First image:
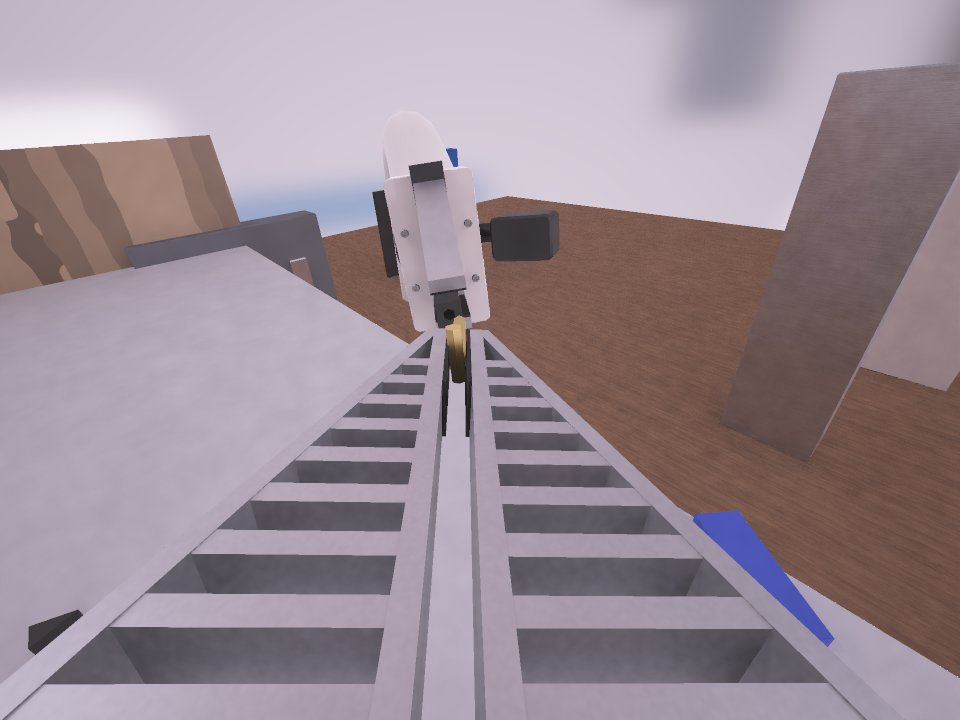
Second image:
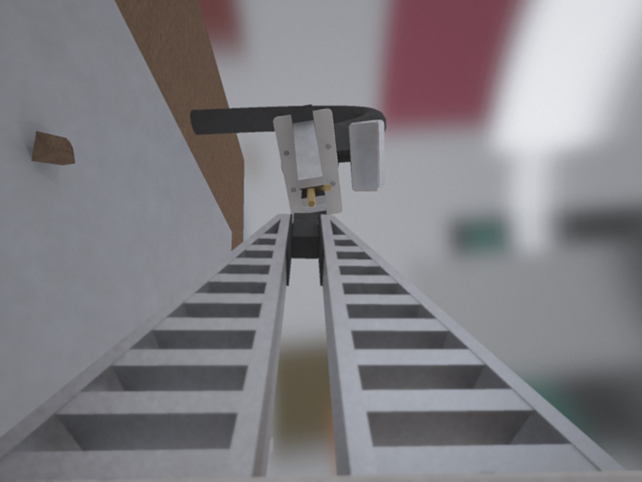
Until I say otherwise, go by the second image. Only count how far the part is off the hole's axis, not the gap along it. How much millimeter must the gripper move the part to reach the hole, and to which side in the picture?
3.2 mm to the left
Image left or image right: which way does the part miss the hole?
Image right
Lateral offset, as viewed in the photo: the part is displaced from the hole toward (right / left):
Right
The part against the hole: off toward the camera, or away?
toward the camera
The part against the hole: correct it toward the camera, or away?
away
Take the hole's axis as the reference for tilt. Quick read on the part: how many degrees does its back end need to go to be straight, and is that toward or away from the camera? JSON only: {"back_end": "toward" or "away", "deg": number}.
{"back_end": "toward", "deg": 5}
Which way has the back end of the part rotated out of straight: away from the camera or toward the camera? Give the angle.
Away from the camera, 5°
